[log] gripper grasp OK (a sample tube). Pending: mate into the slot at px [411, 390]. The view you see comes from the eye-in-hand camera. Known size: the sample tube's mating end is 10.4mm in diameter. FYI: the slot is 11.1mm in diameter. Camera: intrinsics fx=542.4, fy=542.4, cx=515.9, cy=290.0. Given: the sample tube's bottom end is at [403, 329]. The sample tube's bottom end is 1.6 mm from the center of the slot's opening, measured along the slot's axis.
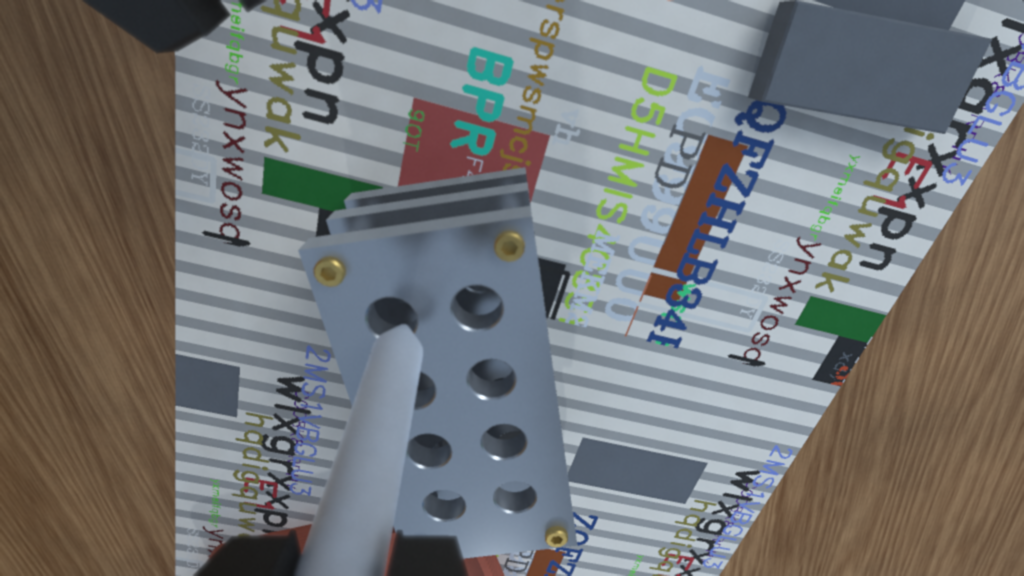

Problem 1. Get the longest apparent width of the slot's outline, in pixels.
47 px

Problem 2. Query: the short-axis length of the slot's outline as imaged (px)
37 px

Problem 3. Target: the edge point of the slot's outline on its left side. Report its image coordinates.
[388, 384]

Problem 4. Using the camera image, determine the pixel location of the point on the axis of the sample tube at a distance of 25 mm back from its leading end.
[386, 398]

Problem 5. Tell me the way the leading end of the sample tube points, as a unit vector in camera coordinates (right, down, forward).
[-0.06, -0.44, 0.90]

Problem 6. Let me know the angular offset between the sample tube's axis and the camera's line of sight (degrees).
30.8°

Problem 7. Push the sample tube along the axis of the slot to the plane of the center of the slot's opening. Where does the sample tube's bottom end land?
[404, 325]

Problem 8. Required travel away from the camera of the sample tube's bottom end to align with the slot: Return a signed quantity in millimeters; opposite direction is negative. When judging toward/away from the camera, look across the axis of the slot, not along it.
16.8

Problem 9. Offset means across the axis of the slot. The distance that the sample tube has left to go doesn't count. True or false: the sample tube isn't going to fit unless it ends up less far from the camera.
False

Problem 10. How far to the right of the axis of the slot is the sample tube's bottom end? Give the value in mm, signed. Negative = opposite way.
-5.7

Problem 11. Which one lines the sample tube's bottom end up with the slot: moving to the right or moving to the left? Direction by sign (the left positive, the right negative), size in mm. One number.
-5.7

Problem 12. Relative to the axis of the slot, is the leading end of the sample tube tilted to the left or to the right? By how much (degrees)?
Left, 2.3°

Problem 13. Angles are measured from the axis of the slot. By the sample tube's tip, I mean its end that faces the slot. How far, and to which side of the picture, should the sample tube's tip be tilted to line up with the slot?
2.3° to the right

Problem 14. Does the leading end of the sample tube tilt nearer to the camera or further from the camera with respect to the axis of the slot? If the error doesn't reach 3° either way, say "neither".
neither
